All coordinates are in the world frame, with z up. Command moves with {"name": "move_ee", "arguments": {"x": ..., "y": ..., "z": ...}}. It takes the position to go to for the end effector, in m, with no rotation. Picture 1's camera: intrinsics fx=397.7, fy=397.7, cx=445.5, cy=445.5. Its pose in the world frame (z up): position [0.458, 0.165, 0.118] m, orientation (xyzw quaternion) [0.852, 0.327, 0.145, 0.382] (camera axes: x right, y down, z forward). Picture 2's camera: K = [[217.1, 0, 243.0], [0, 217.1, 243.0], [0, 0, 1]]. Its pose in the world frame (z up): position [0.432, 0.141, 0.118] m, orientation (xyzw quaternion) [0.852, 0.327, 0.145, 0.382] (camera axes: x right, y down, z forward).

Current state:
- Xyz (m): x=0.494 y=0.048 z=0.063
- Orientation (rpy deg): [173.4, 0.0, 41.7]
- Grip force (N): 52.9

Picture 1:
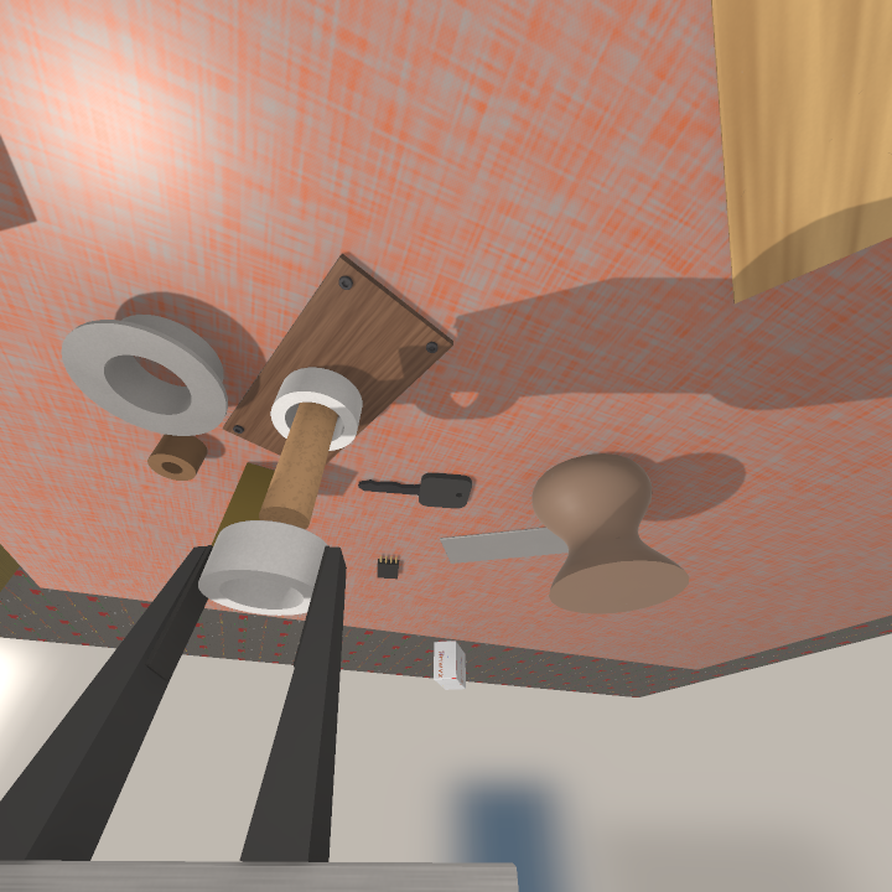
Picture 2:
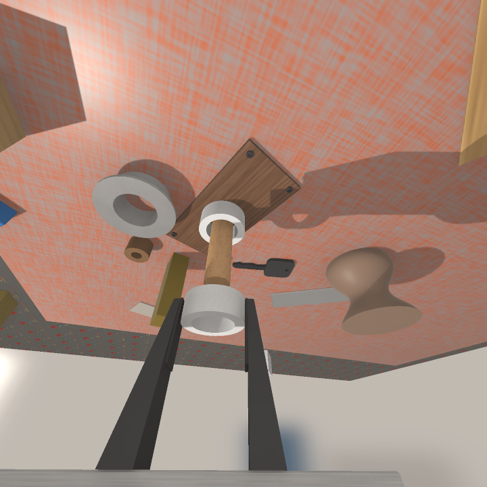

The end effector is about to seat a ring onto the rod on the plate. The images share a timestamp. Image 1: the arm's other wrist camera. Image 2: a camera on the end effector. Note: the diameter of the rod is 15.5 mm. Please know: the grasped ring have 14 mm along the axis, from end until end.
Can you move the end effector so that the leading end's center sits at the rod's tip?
{"name": "move_ee", "arguments": {"x": 0.493, "y": 0.049, "z": 0.054}}
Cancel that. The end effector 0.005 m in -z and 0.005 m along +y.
{"name": "move_ee", "arguments": {"x": 0.494, "y": 0.053, "z": 0.058}}
